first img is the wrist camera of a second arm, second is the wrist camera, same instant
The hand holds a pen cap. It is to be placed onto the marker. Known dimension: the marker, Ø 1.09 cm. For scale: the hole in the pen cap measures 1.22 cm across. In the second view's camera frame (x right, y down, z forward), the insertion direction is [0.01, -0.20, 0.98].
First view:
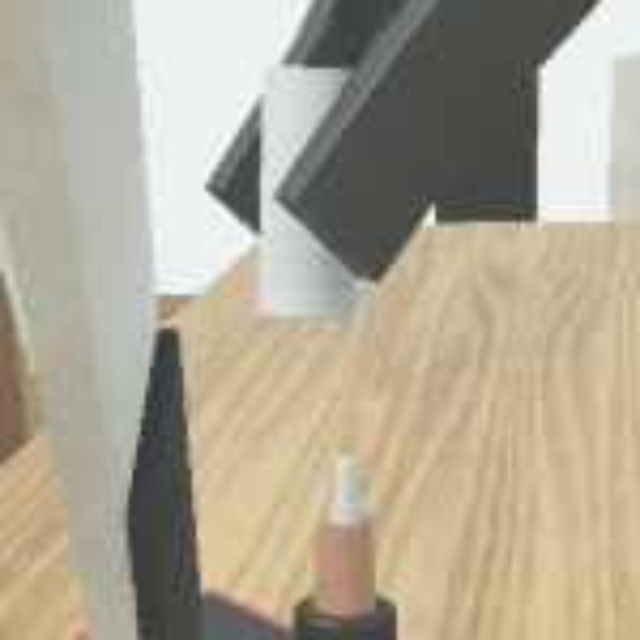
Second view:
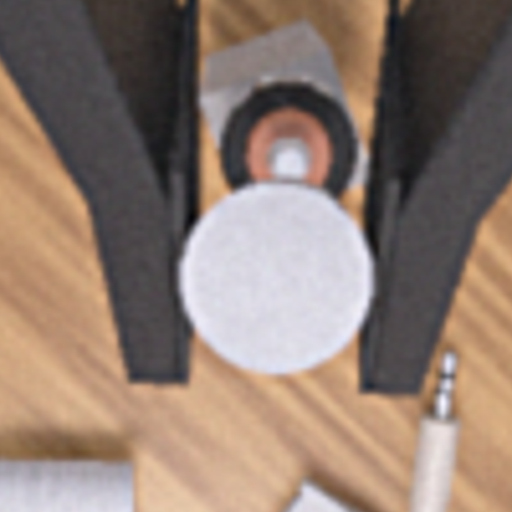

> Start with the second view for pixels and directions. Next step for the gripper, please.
Tilt the pen cap's back end 3° down in the image, pivoting on its leading end. Move the pen cap 1 mm right and 8 mm up in the image. Then push it straight on.
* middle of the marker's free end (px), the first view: (346, 457)
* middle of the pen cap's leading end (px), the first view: (306, 314)
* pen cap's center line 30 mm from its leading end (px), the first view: (313, 118)
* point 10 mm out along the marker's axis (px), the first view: (346, 399)
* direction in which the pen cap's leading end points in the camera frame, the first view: [-0.04, 0.95, 0.31]
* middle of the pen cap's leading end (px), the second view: (283, 253)
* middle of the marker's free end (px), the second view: (289, 164)
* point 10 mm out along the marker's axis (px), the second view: (289, 170)
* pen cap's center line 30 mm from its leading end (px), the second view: (278, 273)
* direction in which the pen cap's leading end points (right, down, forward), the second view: [0.03, -0.14, 0.99]
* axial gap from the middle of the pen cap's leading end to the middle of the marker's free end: 25 mm
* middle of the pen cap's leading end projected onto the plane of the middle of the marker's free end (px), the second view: (282, 230)
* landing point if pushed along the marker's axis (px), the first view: (306, 463)
